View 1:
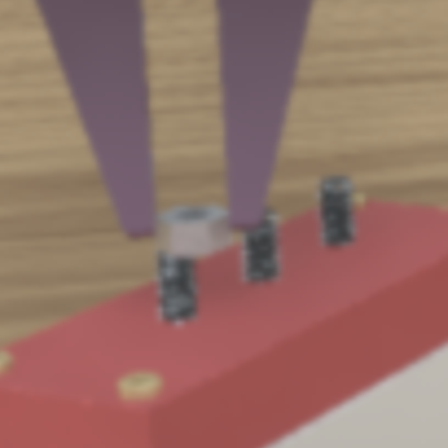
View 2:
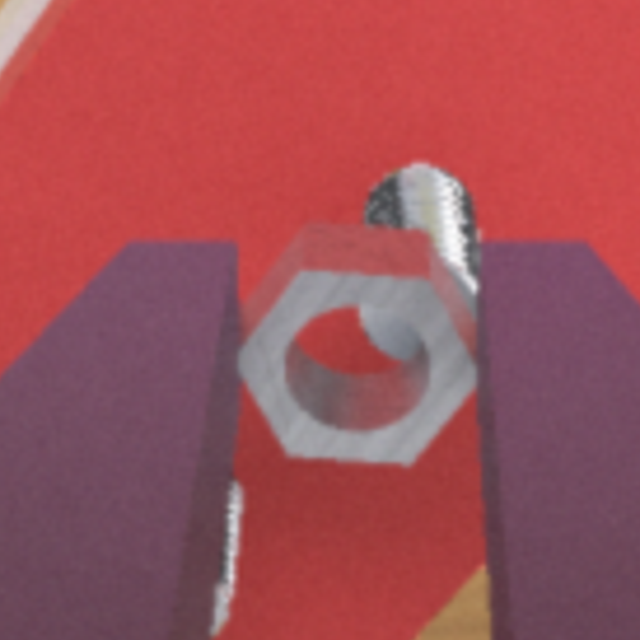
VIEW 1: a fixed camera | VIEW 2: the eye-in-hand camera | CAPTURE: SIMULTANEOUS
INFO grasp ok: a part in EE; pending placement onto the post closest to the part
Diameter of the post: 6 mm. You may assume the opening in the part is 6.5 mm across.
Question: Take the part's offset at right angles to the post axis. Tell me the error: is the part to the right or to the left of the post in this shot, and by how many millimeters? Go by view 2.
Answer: To the left, 2.9 millimeters
